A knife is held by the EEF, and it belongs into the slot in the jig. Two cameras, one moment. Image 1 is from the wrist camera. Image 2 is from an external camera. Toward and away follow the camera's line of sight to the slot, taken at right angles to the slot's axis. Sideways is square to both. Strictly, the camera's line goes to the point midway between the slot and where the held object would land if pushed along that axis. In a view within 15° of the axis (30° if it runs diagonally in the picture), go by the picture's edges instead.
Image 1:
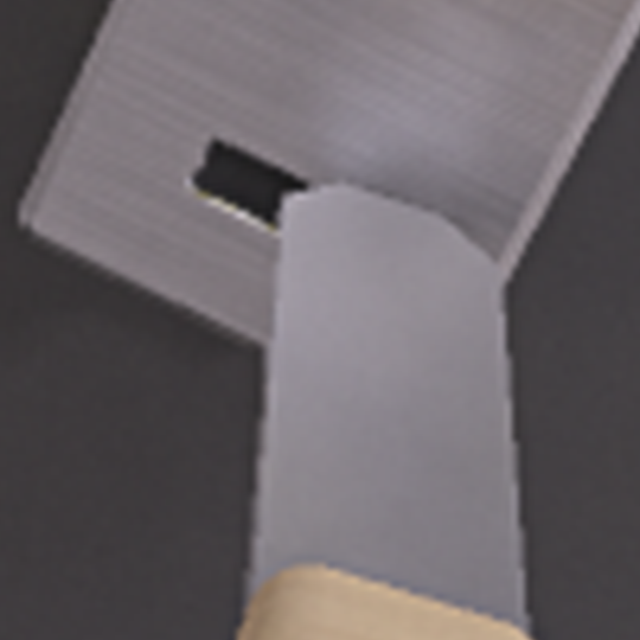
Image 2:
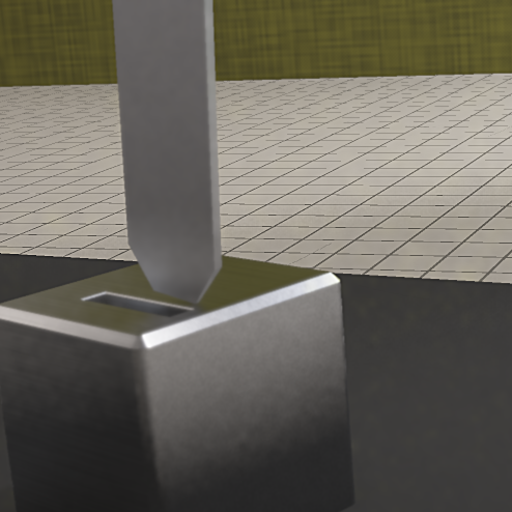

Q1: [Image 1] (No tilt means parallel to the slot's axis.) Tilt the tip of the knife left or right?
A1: Right
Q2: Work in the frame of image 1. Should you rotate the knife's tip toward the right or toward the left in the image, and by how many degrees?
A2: Toward the right, 9°
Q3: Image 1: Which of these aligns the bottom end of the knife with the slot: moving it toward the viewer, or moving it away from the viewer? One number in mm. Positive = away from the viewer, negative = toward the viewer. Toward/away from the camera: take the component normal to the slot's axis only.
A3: 4.6
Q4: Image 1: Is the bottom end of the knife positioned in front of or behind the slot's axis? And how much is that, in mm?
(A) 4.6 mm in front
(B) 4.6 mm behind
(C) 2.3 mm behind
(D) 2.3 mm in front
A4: A
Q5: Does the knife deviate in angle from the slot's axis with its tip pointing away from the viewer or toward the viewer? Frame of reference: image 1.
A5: Toward
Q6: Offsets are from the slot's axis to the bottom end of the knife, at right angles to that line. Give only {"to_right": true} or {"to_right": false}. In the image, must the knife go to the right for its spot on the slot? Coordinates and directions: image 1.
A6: {"to_right": false}
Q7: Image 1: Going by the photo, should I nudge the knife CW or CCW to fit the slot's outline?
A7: Nudge it 5° CW.
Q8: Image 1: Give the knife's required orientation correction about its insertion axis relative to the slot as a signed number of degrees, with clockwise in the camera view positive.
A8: 5°
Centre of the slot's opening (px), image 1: [317, 220]
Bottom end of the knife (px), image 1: [390, 204]
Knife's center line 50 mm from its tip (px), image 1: [389, 471]
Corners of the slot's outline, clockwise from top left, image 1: [212, 137], [446, 253], [420, 302], [188, 187]
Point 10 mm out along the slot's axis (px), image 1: [302, 253]
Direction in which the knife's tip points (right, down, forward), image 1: [0.00, -0.47, 0.88]
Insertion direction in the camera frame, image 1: [0.11, -0.35, 0.93]
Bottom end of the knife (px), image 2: [176, 296]
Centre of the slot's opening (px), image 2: [136, 303]
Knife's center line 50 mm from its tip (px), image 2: [162, 19]
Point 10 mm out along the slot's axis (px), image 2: [130, 249]
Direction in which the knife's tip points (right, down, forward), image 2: [0.00, 0.91, 0.41]
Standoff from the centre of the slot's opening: 0.9 mm
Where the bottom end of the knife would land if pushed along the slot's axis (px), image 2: [176, 301]
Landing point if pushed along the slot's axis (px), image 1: [391, 201]
